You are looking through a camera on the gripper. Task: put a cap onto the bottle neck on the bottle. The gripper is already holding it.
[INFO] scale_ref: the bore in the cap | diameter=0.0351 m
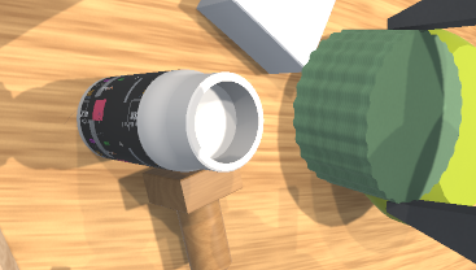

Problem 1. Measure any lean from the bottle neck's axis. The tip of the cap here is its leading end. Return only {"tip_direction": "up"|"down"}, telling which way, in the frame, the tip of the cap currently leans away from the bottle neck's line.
{"tip_direction": "up"}
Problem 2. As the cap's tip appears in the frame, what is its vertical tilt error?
Tip tilted up
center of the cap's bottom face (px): (349, 107)
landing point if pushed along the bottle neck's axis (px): (219, 106)
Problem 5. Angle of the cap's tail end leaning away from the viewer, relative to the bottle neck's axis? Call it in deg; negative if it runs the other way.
-3.2
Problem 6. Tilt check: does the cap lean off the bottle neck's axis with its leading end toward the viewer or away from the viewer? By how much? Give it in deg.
3.2° away
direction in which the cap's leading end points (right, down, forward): [-0.43, -0.11, 0.90]
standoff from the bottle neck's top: 54.0 mm
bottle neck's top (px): (228, 122)
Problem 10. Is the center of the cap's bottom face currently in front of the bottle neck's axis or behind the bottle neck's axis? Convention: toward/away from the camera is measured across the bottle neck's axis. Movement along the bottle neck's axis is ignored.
in front
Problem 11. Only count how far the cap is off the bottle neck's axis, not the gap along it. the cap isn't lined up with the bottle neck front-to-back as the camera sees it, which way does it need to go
back, away from the camera
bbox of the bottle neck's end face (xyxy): [188, 73, 263, 170]
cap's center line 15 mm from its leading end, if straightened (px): (397, 107)
